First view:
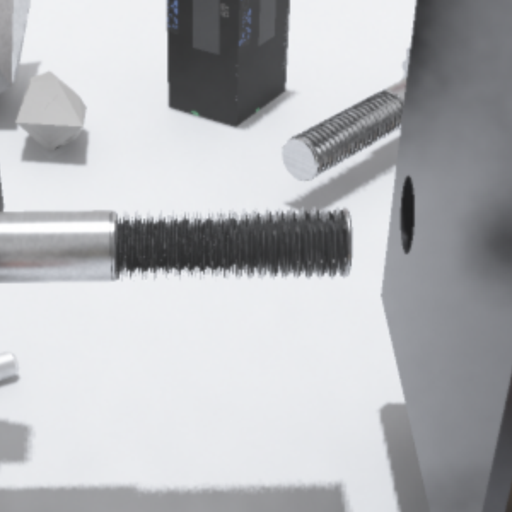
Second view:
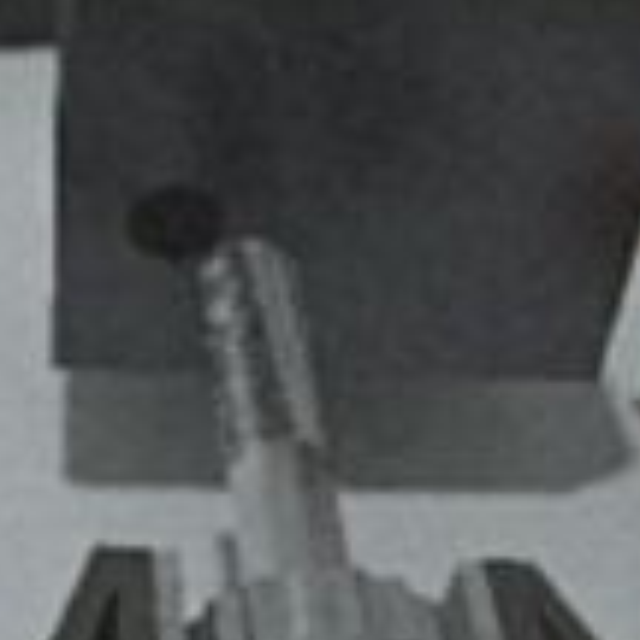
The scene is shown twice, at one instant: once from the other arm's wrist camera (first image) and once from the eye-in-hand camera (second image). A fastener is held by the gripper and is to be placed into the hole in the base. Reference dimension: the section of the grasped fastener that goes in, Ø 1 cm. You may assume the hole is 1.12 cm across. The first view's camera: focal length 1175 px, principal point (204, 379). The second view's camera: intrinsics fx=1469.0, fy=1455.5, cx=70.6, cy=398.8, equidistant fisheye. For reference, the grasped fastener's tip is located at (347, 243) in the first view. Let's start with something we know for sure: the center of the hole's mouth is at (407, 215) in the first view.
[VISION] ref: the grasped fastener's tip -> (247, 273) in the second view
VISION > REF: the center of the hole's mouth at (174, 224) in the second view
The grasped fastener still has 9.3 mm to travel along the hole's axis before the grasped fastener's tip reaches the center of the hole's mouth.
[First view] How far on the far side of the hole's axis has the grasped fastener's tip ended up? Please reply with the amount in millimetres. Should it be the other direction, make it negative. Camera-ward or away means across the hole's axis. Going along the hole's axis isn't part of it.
-6
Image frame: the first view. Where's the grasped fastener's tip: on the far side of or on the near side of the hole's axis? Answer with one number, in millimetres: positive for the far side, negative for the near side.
-6
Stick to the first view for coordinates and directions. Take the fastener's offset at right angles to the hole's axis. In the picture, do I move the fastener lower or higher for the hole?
Move it higher in the picture.
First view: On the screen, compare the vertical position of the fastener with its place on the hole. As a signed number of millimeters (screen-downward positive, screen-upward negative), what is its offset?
+4 mm
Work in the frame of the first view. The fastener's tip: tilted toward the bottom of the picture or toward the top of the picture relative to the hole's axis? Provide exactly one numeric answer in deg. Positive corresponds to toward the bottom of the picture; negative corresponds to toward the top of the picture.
-1
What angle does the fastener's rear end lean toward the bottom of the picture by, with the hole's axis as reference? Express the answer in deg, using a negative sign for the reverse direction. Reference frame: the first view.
1
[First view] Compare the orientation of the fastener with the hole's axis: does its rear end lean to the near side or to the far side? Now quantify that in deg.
1 degree to the near side
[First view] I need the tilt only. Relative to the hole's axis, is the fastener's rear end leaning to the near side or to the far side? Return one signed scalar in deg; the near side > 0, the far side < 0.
1
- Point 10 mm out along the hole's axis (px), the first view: (336, 215)
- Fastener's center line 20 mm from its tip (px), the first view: (200, 244)
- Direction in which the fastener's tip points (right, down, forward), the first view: [1.00, -0.02, 0.03]
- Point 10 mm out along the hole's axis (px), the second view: (179, 276)
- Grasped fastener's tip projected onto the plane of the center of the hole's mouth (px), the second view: (240, 225)
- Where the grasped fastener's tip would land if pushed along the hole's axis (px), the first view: (415, 242)
